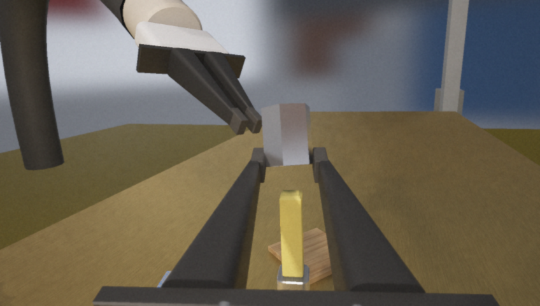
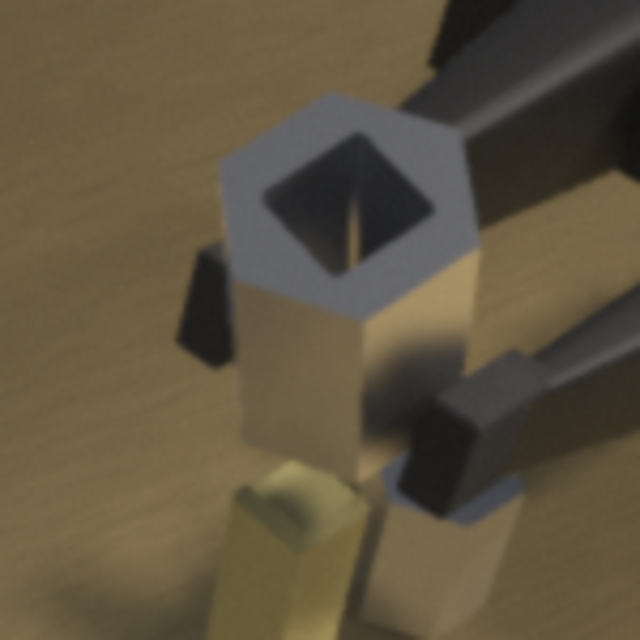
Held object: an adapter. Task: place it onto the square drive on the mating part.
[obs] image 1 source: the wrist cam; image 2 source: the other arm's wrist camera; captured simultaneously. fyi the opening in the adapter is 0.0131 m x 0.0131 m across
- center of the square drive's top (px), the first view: [290, 192]
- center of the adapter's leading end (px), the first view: [289, 165]
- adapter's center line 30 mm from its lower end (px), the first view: [286, 112]
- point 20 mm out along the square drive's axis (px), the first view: [289, 160]
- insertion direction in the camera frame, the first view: [0.05, 0.97, 0.25]
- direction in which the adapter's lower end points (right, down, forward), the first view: [0.07, 1.00, -0.03]
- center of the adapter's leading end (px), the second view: [342, 378]
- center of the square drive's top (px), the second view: [302, 492]
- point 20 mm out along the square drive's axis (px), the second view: [329, 374]
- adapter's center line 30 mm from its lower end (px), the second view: [346, 219]
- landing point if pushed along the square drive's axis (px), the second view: [317, 482]
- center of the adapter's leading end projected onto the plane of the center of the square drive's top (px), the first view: [290, 194]

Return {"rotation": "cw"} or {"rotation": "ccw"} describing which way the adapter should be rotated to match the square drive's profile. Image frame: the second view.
{"rotation": "ccw"}

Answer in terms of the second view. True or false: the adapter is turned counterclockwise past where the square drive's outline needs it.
False

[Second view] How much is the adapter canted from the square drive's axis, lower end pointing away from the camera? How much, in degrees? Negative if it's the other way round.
15

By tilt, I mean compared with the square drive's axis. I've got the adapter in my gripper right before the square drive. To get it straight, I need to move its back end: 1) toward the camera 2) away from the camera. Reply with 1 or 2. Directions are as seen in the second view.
2

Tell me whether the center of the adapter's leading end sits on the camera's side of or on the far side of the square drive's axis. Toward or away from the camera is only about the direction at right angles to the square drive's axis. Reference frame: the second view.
far side

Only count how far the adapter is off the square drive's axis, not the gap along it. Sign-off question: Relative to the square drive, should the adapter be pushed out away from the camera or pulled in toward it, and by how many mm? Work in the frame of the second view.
In toward the camera, 2.2 mm
